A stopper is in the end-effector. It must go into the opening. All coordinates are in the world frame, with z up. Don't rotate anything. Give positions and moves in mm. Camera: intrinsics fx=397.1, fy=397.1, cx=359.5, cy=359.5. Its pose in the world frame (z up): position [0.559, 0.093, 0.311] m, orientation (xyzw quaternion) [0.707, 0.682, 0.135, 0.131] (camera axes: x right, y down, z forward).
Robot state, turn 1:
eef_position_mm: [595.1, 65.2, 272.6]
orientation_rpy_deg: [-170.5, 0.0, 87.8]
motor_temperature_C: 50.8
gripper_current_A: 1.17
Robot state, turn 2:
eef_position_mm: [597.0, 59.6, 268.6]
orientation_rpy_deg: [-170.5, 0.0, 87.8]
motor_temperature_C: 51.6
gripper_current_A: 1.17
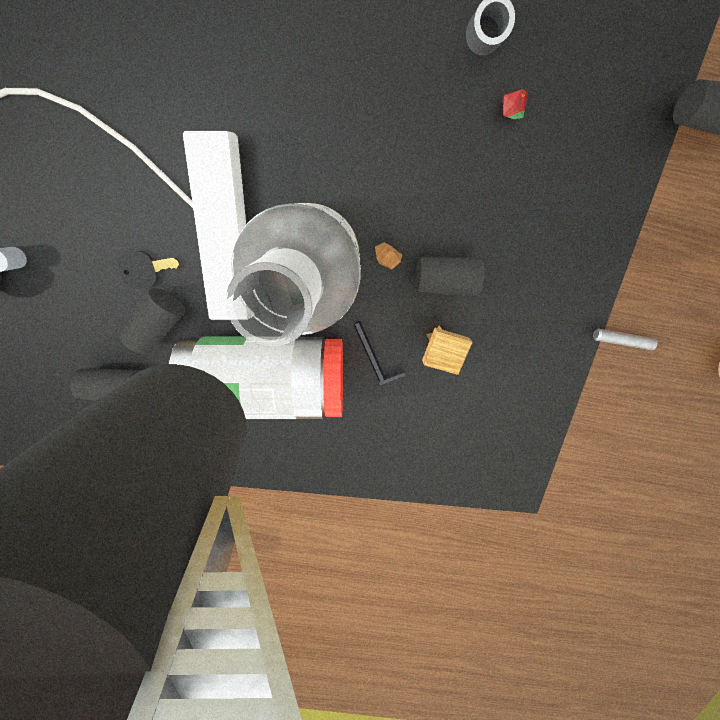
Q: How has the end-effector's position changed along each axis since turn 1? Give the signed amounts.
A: [1.9, -5.6, -4.0]

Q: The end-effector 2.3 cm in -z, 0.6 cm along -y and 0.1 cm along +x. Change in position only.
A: [1.0, -6.0, -23.0]
